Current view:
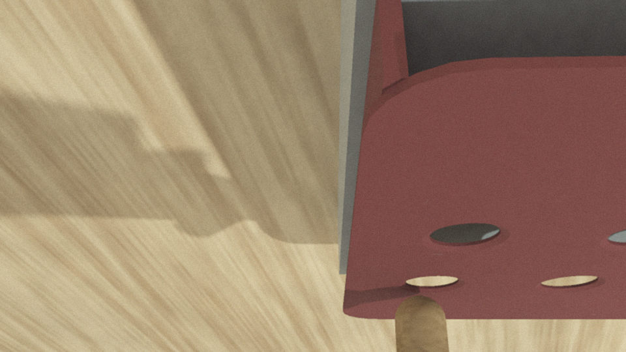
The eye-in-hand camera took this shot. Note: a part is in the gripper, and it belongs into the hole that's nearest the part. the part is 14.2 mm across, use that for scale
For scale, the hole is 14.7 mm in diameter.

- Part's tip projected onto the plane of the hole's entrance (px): [417, 288]
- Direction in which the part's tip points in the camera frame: [0.01, -0.91, 0.42]
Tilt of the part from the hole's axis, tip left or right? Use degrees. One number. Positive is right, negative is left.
1
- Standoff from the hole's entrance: 2.1 mm
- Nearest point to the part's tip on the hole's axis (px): [432, 292]
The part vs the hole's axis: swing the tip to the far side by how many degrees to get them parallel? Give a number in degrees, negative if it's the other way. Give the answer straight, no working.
2
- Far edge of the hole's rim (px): [432, 291]
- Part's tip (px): [418, 296]
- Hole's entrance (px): [432, 284]
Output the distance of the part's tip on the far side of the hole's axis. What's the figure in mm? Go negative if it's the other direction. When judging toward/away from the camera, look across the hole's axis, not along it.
3.7
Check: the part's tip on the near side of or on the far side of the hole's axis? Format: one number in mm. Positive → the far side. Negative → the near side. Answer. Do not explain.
3.7
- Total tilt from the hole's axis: 2°
